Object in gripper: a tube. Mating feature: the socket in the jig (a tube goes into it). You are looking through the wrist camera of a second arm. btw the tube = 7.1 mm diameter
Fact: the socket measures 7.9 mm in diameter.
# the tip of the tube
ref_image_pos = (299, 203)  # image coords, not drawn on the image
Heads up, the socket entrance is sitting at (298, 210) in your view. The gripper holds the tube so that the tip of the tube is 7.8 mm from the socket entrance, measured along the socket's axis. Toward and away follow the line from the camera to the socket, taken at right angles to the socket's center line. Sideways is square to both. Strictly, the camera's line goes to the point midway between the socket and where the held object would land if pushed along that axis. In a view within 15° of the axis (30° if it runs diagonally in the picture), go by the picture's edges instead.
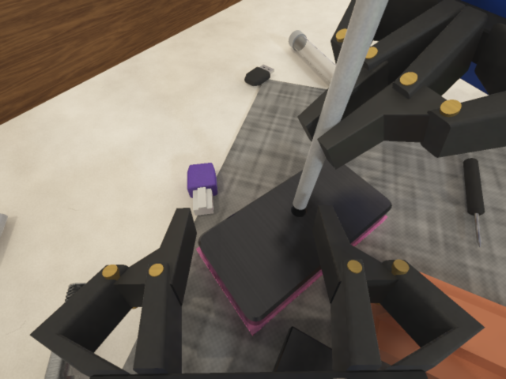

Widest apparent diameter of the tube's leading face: 14 px
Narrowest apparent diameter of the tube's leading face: 11 px
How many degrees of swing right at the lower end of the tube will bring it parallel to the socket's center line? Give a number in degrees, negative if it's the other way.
+2
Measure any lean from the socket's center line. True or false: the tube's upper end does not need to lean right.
true
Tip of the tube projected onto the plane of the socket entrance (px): (297, 211)
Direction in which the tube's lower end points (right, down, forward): [-0.05, 0.60, 0.80]
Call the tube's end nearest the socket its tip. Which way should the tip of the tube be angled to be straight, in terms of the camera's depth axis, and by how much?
Away from the camera, 3°
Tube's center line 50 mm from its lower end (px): (326, 127)
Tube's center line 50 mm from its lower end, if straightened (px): (321, 130)
